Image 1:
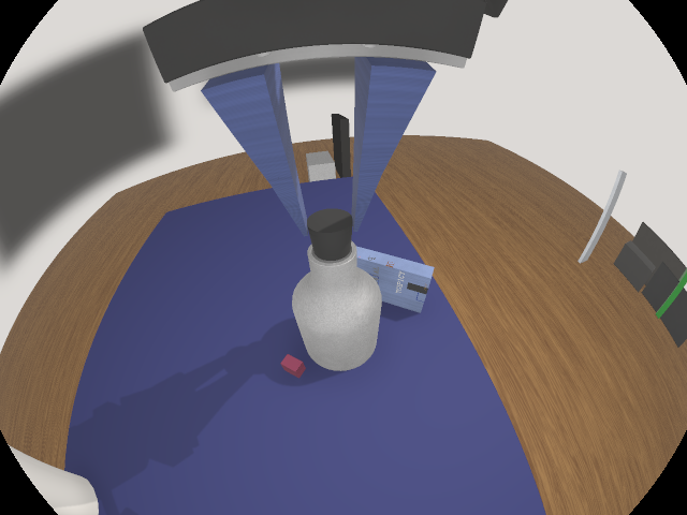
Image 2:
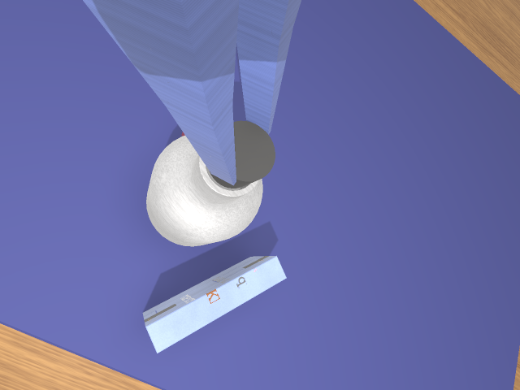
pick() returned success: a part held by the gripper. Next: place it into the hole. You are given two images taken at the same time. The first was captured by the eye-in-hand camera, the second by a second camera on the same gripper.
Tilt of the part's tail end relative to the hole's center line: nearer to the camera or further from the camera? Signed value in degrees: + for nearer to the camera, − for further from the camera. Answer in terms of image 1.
0
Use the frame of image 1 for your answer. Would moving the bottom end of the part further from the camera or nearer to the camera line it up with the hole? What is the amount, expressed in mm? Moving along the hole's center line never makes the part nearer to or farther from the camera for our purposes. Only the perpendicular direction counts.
0.0 mm
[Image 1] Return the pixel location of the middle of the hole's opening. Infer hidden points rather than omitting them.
[331, 249]
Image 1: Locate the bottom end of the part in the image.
[332, 248]
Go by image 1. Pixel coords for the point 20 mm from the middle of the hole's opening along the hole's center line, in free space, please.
[329, 228]
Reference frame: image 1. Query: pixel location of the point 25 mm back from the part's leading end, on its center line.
[329, 221]
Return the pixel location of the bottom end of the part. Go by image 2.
[231, 164]
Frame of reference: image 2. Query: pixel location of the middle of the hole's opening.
[231, 164]
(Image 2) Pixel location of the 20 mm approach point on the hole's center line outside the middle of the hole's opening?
[242, 154]
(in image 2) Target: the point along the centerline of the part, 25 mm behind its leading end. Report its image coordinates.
[245, 151]
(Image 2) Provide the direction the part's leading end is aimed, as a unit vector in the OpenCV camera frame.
[-0.36, 0.19, 0.91]
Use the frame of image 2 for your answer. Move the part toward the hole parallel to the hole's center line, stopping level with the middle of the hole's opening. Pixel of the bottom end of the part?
[231, 165]
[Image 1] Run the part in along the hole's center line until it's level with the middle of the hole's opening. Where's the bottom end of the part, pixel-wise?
[332, 249]
